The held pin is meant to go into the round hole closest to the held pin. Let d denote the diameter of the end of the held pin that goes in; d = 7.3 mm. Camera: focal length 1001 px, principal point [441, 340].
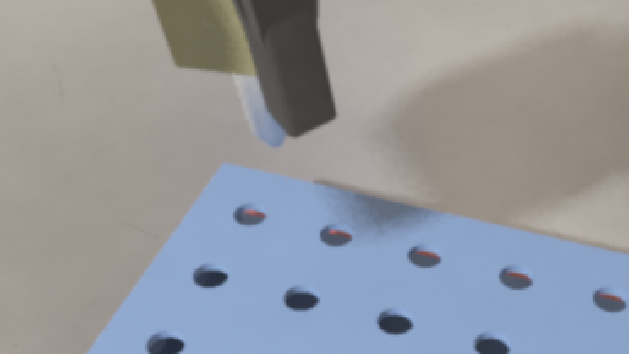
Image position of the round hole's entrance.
[301, 297]
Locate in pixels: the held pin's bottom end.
[276, 142]
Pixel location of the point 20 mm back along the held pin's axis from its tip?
[248, 45]
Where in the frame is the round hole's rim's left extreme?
[283, 299]
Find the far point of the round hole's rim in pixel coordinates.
[300, 285]
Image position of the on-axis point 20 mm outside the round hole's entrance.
[295, 225]
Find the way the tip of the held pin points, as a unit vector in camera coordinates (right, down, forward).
[0.09, 0.61, 0.79]
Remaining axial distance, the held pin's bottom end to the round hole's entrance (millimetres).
41.6 mm
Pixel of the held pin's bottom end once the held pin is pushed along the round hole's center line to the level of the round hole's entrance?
[292, 307]
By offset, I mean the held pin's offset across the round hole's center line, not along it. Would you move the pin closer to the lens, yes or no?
No
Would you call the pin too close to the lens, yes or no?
Yes
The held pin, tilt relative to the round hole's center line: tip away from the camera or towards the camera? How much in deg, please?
away, 3°
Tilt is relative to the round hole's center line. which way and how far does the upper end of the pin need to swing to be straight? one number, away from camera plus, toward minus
+3°
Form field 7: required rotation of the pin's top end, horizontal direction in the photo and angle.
Right, 8°
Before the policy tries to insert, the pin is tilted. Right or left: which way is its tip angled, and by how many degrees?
Right, 8 degrees
